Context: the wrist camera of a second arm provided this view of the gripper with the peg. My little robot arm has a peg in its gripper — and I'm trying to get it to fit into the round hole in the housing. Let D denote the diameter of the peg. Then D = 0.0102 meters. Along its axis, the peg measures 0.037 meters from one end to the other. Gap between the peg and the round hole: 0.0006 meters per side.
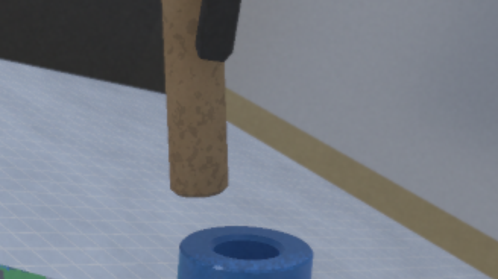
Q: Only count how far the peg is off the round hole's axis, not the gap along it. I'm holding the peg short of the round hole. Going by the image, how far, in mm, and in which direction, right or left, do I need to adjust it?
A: 8.9 mm, right
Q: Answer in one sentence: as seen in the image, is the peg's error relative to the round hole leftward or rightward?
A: Its error is leftward.
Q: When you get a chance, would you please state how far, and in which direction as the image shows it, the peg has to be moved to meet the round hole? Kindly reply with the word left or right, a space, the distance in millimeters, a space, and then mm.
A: right 8.9 mm
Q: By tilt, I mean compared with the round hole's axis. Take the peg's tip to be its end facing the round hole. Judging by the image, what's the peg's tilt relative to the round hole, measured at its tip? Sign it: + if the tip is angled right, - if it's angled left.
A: 6°
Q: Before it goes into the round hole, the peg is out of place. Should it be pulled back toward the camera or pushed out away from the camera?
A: Pulled back
